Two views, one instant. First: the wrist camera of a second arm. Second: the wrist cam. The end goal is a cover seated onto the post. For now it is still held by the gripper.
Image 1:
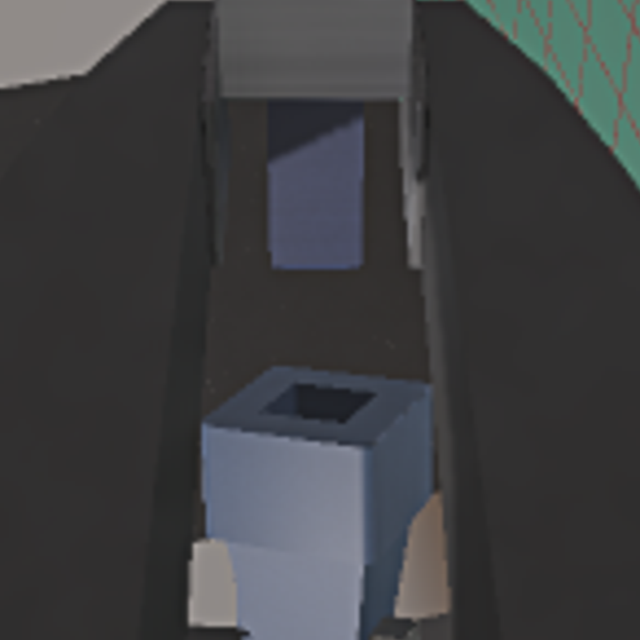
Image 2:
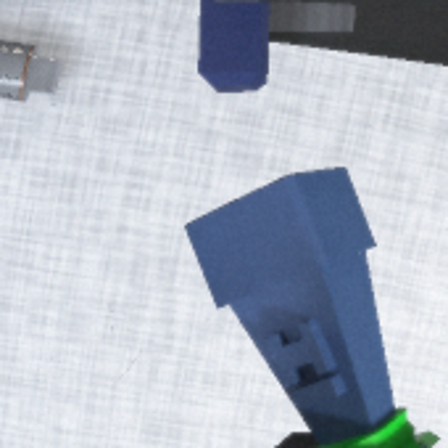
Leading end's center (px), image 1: [319, 402]
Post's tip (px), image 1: [316, 252]
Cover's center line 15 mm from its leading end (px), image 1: [322, 535]
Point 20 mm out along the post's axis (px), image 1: [317, 403]
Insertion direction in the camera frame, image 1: [0.01, -0.85, -0.53]
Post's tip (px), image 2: [233, 88]
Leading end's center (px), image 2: [266, 194]
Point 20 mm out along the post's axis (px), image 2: [232, 226]
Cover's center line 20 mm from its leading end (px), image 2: [317, 323]
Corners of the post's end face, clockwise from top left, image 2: [211, 86], [249, 84], [255, 91], [218, 93]
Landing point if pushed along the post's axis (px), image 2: [267, 88]
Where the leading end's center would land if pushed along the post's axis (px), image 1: [318, 282]
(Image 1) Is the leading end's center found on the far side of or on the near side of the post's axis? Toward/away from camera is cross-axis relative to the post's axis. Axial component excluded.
Near side
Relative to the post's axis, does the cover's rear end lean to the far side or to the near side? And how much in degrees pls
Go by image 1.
21° to the near side
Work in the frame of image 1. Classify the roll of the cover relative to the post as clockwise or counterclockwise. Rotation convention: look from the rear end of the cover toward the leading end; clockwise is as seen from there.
Counterclockwise
